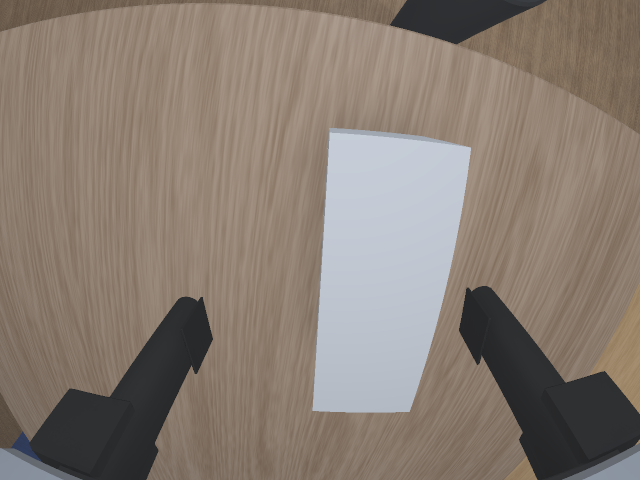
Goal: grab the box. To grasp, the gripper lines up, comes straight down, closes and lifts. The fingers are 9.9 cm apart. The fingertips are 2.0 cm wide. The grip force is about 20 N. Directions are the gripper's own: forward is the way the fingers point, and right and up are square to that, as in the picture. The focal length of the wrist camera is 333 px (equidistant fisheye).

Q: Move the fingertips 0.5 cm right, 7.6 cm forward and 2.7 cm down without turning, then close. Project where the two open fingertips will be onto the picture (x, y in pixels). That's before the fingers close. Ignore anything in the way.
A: [262, 286] and [421, 280]

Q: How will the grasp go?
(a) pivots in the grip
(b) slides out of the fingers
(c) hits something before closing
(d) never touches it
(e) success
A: c

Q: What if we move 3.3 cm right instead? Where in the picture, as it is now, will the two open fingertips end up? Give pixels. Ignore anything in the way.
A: [291, 319] and [532, 301]

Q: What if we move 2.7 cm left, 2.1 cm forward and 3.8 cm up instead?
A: [152, 214] and [390, 202]

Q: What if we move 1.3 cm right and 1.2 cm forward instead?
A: [246, 303] and [481, 292]

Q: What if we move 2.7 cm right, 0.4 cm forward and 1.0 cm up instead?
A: [273, 291] and [520, 278]
